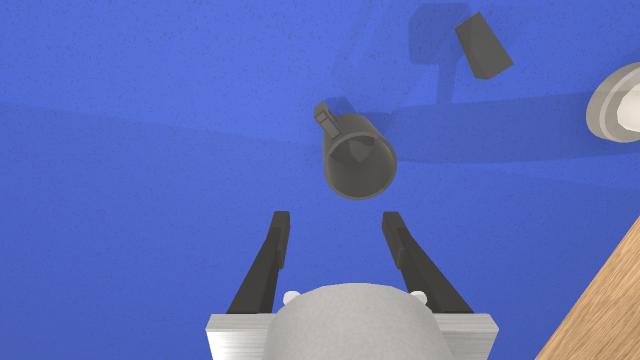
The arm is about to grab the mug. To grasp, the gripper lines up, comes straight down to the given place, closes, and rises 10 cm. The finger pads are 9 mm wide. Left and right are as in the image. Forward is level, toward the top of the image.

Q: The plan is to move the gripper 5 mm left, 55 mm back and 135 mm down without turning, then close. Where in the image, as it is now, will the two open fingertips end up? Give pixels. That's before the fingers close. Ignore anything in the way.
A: [300, 197] and [346, 197]

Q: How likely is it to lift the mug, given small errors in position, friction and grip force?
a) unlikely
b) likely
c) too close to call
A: a

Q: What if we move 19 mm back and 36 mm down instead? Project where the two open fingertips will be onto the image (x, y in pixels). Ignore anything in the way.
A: [296, 215] and [368, 216]

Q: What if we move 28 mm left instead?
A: [241, 220] and [333, 220]
